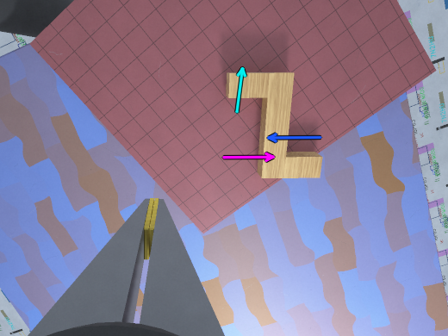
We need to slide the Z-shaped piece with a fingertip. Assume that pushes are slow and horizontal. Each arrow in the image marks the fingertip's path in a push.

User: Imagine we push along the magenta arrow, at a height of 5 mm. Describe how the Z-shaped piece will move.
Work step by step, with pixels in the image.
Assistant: The push goes from (223, 157) to (272, 157).
In the image, it goes mostly right.
The center of mass is at (274, 126).
The push's line passes below the center of mass.
Pushing right, below the center of mass, turns it counterclockwise.
Answer: It slides, and turns counterclockwise by about 15° (seen from above).
